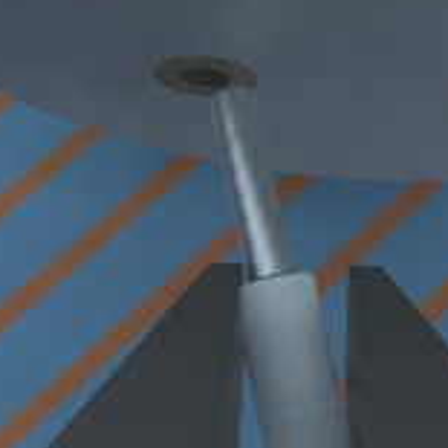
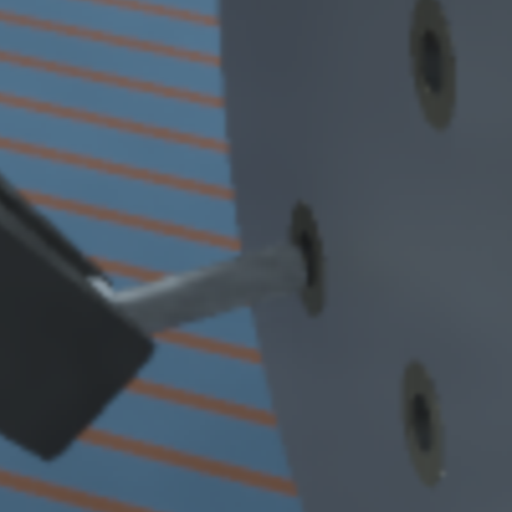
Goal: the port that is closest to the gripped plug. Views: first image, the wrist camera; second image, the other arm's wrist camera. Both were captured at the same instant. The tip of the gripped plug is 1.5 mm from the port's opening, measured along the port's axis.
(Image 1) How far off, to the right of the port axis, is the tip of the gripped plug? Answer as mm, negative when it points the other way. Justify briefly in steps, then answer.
Tip at (229, 90), port at (205, 76)
Gap along the axis ≈ 1.5 mm
Pushed straight in, it lands at (230, 75)
Its miss has a component of 25.2 px to the right
Scale that way ≈ 10.98 px/mm
Offset = 25.2 / 10.98 = 2.3 mm
So: 2.3
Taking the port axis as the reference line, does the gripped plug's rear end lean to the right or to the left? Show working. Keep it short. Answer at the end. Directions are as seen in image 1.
Tip at (229, 90)
20 mm back along its center line: (278, 309)
If it were straight, that would be at (212, 313)
The difference has a component of 65.7 px to the right
At about 12.02 px/mm, that's 65.7 / 12.02 = 5.5 mm
Its rear end leans asin(5.5 / 20) = 16° that way, so its tip points to the left
So: Right
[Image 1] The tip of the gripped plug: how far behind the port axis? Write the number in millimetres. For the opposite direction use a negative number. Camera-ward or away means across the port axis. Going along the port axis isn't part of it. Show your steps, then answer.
Image 1: tip at (229, 90), port at (205, 76)
Image 2: tip at (299, 264), port at (307, 259)
Let g be the gap along the axis, d the offset away from image 1's camera, and s the offset to the right in image 1
s ≈ 2.3 mm
In image 1 it looks 1.0 mm out along the axis: 0.93 g + 0.38 d = 1.0
In image 2 it looks 0.4 mm across the axis (down is positive): 0.86 d + 0.51 s = 0.4
Solving: g = 1.4 mm, d = -0.9 mm
So: -0.9
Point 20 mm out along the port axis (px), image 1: (186, 295)
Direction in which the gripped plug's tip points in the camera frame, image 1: [-0.20, -0.90, 0.39]
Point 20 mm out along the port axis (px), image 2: (68, 290)
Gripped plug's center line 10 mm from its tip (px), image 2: (193, 296)
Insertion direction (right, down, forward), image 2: [0.95, -0.15, 0.27]
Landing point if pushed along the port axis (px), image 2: (316, 262)
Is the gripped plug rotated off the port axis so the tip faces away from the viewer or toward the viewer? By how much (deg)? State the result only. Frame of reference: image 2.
Away, 14°
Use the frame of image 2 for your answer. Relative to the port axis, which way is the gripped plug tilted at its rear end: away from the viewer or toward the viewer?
Toward
